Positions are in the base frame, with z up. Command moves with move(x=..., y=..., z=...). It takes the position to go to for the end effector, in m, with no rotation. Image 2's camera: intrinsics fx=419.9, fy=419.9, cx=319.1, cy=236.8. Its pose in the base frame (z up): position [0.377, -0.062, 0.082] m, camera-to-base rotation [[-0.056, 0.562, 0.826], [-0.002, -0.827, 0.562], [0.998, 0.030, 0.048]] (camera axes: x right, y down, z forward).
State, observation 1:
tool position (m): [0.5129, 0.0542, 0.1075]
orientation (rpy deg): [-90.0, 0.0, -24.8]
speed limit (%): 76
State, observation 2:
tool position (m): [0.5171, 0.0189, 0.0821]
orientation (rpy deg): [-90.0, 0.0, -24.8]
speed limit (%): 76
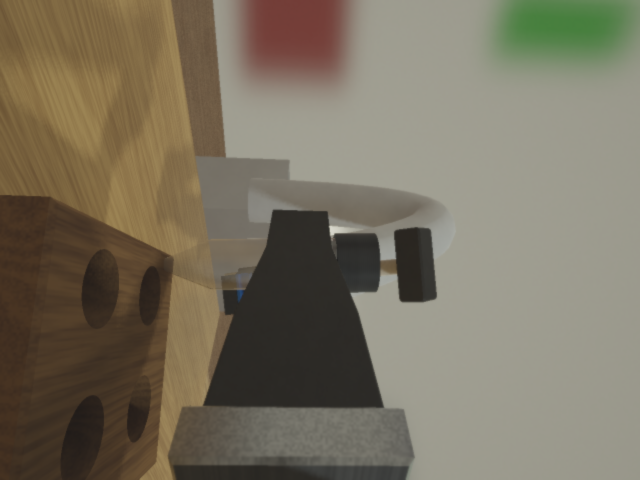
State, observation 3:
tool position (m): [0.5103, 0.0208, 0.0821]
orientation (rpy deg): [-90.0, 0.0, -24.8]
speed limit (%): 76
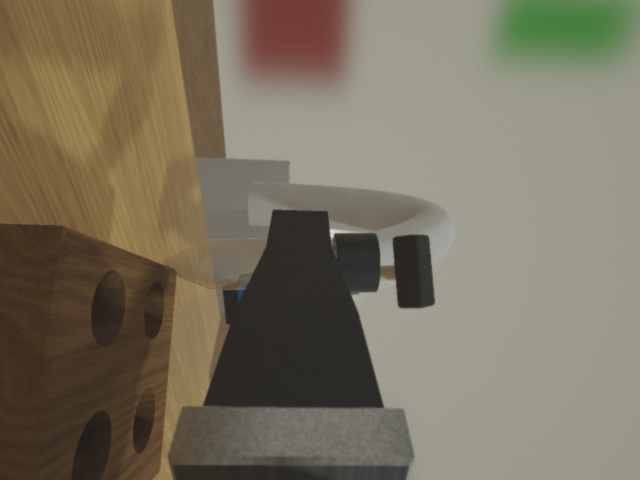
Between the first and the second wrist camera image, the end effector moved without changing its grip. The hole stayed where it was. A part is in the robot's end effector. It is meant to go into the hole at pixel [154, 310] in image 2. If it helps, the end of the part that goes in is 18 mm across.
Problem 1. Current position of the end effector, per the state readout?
[0.5103, 0.0208, 0.0821]
